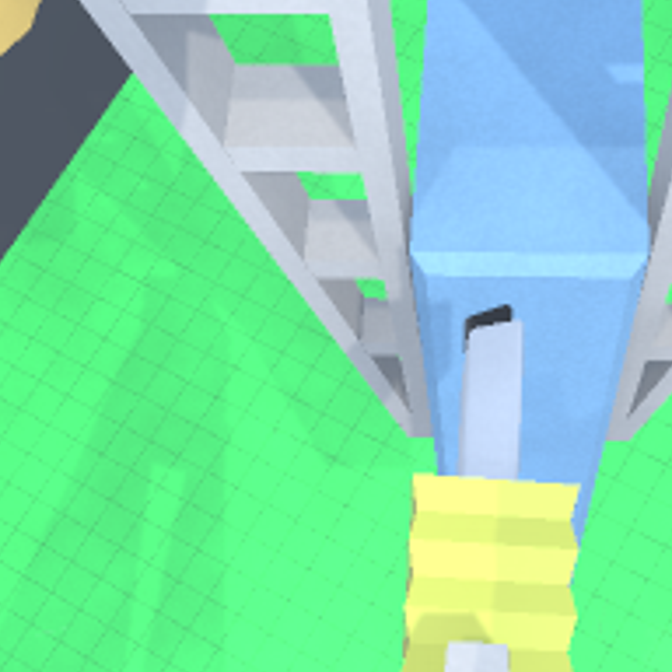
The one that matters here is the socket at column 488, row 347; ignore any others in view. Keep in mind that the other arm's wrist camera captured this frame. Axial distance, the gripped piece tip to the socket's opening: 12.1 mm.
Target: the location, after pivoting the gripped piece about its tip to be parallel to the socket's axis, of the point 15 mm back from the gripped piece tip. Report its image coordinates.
(485, 484)
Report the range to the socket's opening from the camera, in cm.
11.9 cm
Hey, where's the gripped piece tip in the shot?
(489, 356)
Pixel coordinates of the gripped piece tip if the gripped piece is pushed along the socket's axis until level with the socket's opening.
(493, 261)
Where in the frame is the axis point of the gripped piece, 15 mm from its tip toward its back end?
(483, 491)
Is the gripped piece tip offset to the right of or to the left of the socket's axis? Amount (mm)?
Right, 0.3 mm
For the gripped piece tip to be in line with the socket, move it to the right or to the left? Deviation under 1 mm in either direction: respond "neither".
neither
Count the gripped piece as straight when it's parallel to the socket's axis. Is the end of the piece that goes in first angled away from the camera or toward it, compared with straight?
toward
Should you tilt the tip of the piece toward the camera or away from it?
away
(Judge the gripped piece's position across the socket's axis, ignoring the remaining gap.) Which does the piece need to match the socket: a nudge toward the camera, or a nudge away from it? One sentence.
It needs a nudge away from the camera.
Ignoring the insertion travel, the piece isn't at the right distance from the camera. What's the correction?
Move it farther from the camera.
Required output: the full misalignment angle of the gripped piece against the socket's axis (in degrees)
7°
